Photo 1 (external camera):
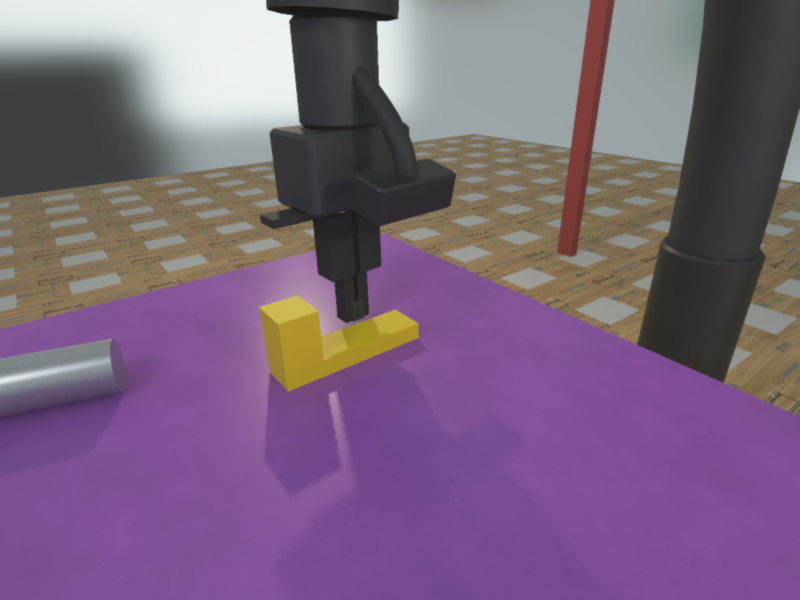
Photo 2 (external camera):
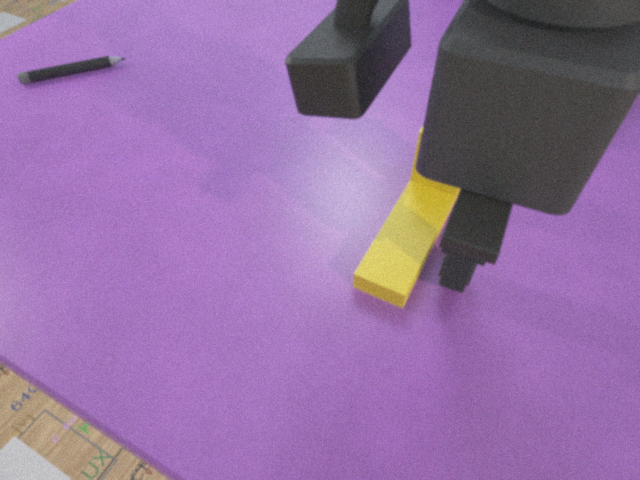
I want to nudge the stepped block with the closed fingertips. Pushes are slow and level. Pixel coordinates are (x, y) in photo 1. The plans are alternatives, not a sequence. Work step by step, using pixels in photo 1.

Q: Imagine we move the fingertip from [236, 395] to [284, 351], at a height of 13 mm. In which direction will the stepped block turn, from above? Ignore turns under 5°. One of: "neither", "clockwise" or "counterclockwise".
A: Center of mass: [324, 341]
Looking along the push, its line passes 24 mm left of the center of mass.
Pushing on the left turns it clockwise.
Answer: clockwise

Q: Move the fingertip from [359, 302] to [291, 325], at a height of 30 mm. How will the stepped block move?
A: Center of mass: [324, 341]
Looking along the push, its line passes 13 mm right of the center of mass.
Pushing on the right turns it counterclockwise.
Answer: It slides, and turns counterclockwise by about 10° (seen from above).

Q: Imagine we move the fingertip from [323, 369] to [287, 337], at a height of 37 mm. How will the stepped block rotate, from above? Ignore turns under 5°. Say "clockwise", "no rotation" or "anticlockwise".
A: Center of mass: [324, 341]
Looking along the push, its line passes 31 mm left of the center of mass.
Pushing on the left turns it clockwise.
Answer: clockwise

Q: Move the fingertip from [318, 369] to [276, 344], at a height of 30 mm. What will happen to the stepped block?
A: Center of mass: [324, 341]
Looking along the push, its line passes 36 mm left of the center of mass.
Pushing on the left turns it clockwise.
Answer: It slides, and turns clockwise by about 20° (seen from above).

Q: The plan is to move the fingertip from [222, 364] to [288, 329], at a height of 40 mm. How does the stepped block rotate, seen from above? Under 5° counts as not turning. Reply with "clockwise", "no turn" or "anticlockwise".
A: Center of mass: [324, 341]
The line of the push goes through the center of mass.
That leaves almost no lever to turn it.
Answer: no turn
